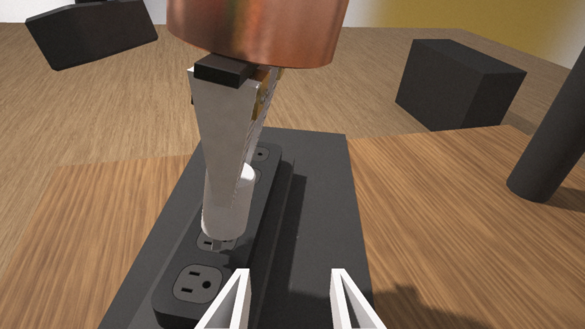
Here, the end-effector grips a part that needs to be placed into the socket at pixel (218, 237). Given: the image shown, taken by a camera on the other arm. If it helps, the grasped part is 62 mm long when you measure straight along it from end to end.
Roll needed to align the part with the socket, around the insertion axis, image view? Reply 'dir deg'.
cw 30
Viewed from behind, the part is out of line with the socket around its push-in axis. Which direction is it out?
Counterclockwise
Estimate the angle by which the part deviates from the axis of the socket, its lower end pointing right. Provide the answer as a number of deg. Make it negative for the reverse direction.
-9
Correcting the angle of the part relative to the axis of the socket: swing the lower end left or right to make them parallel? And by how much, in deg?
right, 9°
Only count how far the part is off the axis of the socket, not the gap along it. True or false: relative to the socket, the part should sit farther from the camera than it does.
True
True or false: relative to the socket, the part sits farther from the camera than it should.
False
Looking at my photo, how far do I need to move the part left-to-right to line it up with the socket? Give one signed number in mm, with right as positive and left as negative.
-2 mm
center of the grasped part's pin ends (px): (221, 241)
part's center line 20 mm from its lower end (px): (224, 221)
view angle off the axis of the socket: 41°
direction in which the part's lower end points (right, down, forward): [-0.21, 0.83, 0.52]
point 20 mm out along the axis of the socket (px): (216, 219)
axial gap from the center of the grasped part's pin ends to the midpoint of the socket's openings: 11 mm
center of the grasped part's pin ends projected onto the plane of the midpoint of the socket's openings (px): (222, 251)
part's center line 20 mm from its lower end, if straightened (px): (220, 222)
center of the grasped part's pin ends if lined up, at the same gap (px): (217, 227)
